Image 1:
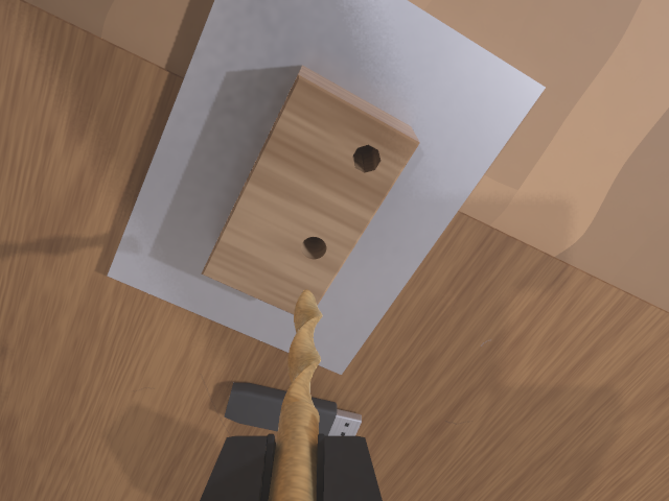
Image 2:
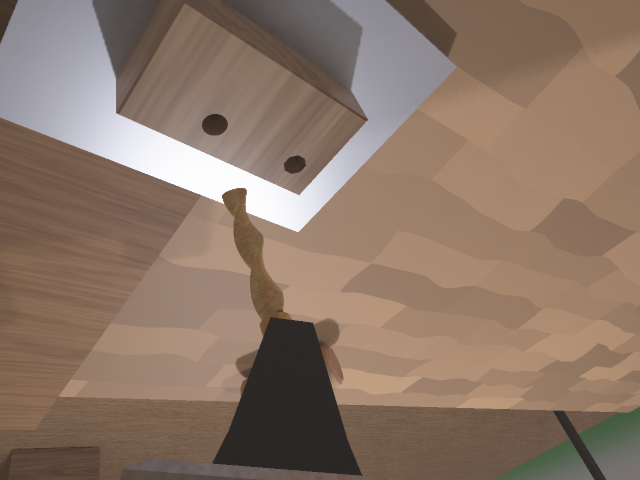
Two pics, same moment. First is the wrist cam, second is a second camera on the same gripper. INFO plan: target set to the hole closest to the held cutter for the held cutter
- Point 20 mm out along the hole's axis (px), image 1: x=310, y=285
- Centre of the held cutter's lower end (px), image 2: x=234, y=193
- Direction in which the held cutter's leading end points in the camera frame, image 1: [0.00, -0.40, 0.91]
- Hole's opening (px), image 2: x=215, y=125
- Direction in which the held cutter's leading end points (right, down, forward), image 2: [-0.32, -0.72, 0.61]
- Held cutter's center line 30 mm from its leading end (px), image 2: x=265, y=290
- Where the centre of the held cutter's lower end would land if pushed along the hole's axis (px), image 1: x=314, y=245
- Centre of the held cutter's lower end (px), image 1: x=309, y=300
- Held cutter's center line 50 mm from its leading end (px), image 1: x=294, y=479
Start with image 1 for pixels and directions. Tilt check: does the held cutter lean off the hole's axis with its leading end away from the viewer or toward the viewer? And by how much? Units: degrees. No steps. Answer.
Away, 3°
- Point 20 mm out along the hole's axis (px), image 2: x=225, y=170
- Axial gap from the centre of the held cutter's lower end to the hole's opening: 0.029 m
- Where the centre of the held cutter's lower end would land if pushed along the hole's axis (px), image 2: x=218, y=125
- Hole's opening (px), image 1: x=313, y=248
